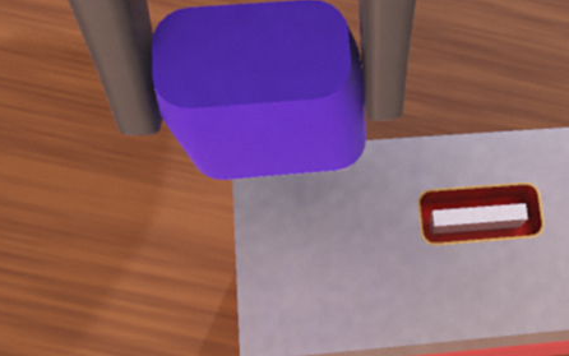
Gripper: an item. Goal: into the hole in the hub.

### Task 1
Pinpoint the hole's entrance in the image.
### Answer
[481, 213]
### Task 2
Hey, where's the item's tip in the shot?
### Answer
[284, 147]
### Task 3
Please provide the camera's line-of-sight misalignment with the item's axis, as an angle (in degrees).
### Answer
20
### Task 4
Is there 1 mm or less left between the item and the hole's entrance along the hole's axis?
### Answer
No
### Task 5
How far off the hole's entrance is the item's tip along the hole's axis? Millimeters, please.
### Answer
15 mm
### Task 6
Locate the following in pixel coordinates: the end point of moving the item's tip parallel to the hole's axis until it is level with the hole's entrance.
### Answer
[291, 182]
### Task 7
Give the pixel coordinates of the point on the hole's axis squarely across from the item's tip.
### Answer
[499, 183]
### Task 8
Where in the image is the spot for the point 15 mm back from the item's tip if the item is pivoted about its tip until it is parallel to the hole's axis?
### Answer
[275, 101]
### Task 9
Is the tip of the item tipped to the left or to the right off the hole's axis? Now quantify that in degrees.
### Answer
3 degrees right
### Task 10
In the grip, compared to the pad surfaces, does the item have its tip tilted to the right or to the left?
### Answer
Right
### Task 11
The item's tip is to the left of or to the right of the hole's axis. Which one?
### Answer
Left
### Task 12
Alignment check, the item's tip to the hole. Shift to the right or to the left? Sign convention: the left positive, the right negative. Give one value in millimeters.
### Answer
-28
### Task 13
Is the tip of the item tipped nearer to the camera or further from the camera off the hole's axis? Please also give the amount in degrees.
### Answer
1 degree further
